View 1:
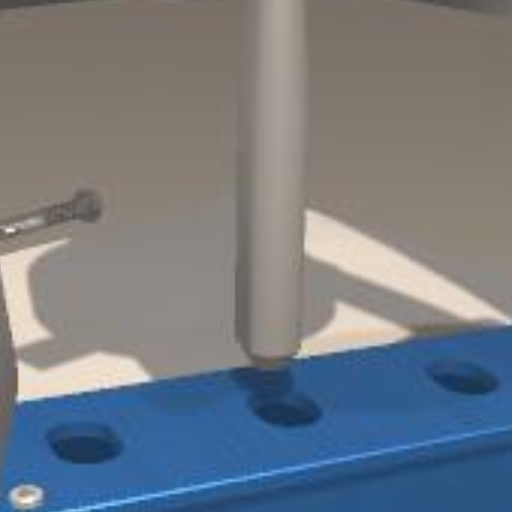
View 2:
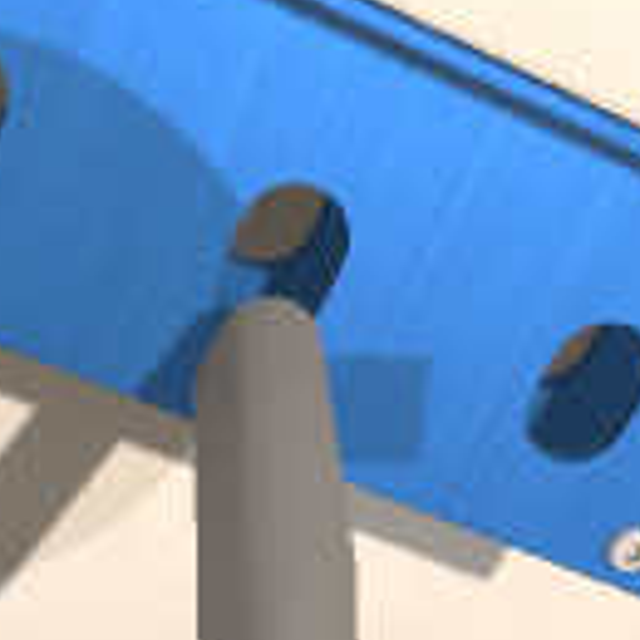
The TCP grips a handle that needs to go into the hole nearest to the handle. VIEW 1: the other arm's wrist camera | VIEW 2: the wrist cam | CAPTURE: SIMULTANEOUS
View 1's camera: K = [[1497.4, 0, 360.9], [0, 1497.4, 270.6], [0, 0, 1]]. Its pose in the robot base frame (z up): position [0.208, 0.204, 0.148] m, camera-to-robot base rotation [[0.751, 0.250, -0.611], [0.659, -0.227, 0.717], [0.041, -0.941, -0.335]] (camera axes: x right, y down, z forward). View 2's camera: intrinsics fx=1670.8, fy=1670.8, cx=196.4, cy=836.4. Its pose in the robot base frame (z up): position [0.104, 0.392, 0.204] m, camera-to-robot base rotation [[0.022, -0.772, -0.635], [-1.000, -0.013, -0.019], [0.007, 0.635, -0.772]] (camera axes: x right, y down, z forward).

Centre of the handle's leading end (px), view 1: [267, 360]
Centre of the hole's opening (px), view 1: [284, 407]
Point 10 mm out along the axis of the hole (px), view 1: [285, 355]
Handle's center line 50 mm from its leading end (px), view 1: [273, 88]
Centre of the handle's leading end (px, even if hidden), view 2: [255, 352]
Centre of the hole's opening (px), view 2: [282, 263]
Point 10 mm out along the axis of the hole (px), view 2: [287, 301]
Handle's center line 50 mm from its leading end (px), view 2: [276, 612]
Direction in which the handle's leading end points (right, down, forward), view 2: [-0.01, -0.64, 0.77]
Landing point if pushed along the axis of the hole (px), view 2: [253, 328]
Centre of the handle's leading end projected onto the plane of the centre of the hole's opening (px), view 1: [266, 391]

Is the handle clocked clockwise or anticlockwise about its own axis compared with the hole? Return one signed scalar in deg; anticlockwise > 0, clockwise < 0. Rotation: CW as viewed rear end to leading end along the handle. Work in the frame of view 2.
-5

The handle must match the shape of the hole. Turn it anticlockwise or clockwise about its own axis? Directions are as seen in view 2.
Anticlockwise

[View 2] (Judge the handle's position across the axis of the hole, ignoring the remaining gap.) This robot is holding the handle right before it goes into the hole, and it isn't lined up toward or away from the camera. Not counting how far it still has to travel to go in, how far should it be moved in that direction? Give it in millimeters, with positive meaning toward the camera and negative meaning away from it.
+6.5 mm

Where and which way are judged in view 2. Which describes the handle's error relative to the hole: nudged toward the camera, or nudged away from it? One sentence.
It's nudged away from the camera.
